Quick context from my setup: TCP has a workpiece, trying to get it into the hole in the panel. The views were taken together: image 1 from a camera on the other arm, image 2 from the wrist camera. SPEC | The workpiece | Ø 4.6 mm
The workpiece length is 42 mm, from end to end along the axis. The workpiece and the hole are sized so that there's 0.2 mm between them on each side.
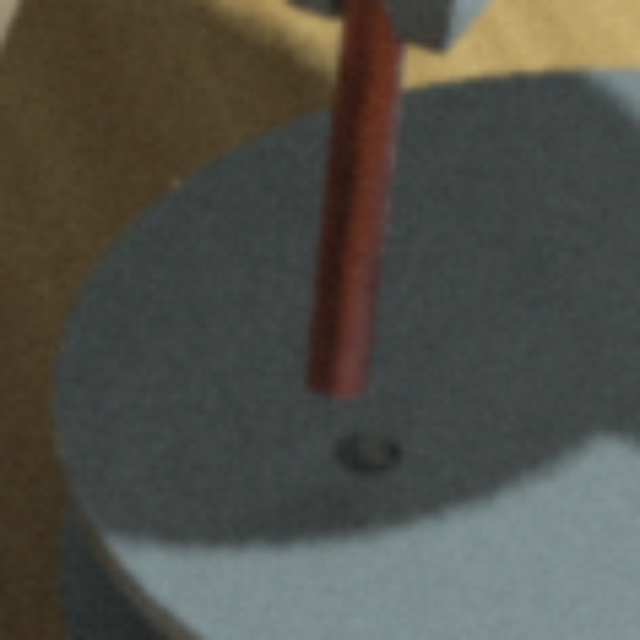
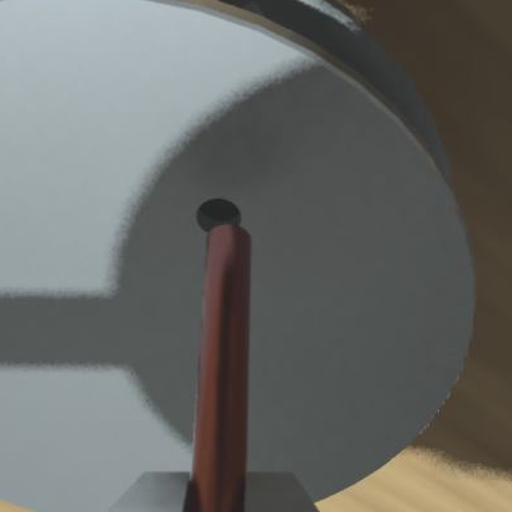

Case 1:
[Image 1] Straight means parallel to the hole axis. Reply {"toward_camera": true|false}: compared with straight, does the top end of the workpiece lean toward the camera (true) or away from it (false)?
{"toward_camera": false}
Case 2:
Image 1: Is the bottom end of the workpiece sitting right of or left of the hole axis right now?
left
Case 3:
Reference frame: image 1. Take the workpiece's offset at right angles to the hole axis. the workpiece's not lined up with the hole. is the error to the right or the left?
to the left
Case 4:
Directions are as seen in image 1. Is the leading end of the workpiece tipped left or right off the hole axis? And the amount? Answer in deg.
left, 4°
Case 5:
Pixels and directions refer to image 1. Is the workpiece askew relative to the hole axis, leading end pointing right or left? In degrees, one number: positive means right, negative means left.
-4
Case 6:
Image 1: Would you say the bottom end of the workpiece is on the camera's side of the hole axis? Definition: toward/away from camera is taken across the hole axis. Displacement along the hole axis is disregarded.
yes
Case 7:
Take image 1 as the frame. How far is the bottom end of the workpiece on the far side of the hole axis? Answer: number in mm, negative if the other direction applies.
-0.9
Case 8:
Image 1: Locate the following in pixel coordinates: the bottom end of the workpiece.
(336, 382)
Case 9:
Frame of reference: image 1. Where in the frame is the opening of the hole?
(367, 453)
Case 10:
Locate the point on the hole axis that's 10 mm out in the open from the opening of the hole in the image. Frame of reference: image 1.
(370, 339)
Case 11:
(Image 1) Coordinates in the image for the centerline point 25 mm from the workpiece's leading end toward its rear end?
(372, 52)
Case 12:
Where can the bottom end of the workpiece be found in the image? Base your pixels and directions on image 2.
(229, 240)
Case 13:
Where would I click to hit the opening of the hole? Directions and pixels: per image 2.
(218, 217)
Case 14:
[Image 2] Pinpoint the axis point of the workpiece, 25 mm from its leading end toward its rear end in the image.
(219, 458)
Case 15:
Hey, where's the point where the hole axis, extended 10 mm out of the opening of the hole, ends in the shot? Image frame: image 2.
(212, 274)
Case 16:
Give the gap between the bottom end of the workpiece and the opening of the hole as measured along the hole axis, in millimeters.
6.9 mm
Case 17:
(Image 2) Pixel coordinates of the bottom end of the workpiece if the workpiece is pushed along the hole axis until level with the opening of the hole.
(232, 202)
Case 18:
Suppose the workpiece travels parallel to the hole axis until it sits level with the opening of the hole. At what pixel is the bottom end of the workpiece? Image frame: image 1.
(334, 460)
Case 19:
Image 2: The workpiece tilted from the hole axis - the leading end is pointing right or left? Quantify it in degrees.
left, 2°
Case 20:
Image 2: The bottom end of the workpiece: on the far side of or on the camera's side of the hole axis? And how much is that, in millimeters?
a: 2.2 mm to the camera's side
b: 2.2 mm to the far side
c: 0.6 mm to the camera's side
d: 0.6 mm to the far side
a
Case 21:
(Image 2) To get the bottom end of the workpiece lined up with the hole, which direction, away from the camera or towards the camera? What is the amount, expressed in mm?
away, 2.2 mm
